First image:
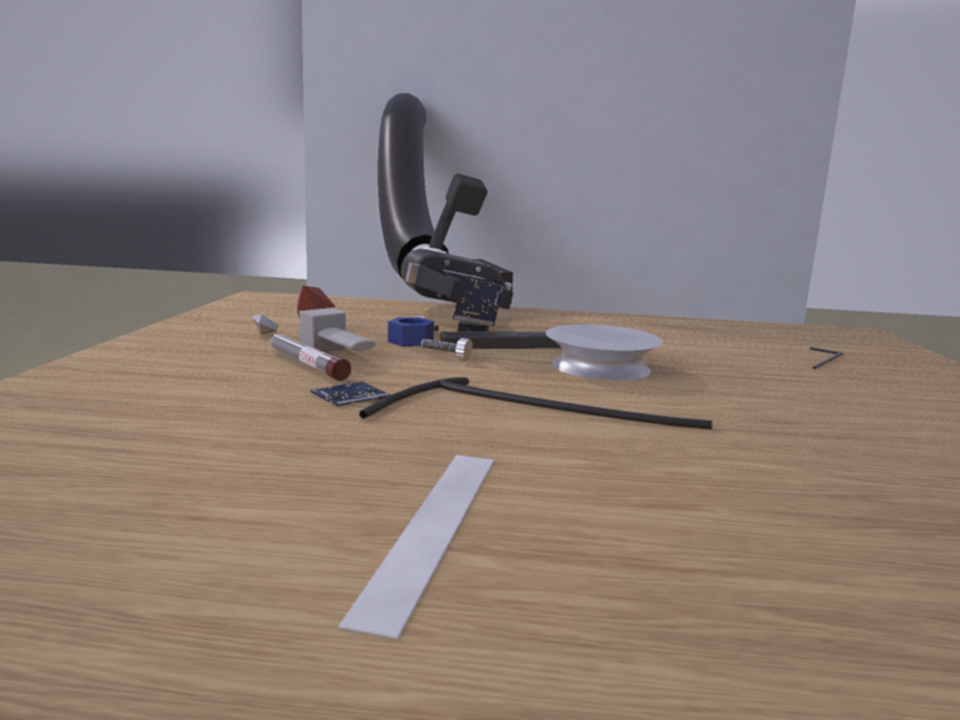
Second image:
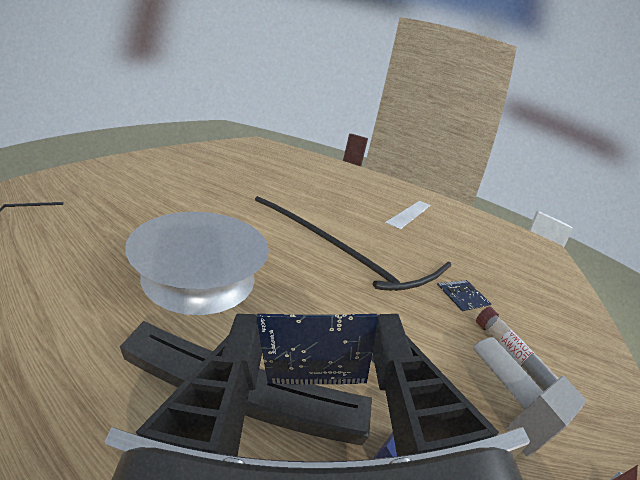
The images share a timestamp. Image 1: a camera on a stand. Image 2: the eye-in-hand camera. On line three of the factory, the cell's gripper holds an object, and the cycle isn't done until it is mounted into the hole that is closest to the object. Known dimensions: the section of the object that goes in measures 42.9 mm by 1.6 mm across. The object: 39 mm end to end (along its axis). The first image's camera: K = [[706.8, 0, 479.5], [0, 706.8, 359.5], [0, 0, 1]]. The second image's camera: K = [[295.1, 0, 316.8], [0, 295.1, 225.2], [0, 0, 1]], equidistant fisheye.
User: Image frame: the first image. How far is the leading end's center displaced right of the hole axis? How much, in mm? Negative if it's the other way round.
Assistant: 0.1
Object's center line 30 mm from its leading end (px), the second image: [317, 335]
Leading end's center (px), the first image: [473, 322]
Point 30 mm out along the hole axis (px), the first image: [474, 302]
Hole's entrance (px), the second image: [312, 396]
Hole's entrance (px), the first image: [472, 334]
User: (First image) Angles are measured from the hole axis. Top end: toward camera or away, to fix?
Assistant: toward
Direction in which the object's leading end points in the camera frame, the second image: [0.00, 0.93, 0.38]
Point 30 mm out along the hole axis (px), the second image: [327, 357]
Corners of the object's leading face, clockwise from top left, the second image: [268, 380], [365, 380], [366, 383], [268, 383]
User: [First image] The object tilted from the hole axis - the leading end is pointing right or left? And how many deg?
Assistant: Left, 12 degrees
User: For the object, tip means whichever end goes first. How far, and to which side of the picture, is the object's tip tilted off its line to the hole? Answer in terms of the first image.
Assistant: 12° to the left
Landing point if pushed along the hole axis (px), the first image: [472, 334]
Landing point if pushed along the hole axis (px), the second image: [312, 396]
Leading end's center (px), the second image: [317, 383]
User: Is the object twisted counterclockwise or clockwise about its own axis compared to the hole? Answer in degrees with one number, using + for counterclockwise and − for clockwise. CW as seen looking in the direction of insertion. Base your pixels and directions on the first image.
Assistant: 10
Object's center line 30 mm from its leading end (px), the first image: [481, 291]
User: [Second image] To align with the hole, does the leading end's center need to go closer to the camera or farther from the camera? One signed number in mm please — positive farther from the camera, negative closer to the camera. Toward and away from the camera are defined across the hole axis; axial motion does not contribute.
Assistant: 0.0
